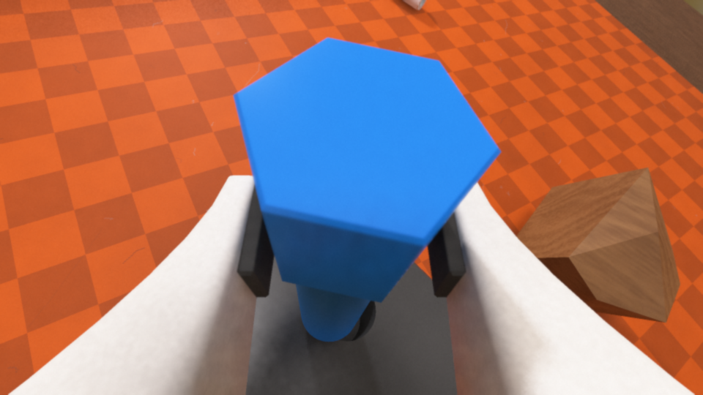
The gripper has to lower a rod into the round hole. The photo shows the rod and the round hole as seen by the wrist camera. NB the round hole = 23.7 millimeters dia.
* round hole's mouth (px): (347, 308)
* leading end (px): (329, 311)
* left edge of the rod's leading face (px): (301, 310)
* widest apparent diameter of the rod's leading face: 59 px
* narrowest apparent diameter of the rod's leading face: 56 px
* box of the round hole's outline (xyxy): [317, 278, 375, 341]
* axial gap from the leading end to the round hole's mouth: 5.3 mm
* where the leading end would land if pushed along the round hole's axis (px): (327, 313)

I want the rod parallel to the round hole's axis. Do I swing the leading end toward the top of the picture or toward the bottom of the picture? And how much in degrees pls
up, 1 deg

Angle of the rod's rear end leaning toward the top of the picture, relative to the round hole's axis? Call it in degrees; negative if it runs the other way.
+1

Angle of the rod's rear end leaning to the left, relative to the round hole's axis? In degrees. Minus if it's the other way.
+8

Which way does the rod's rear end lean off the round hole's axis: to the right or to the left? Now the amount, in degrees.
left, 8 deg

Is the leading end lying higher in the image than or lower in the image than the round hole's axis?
lower
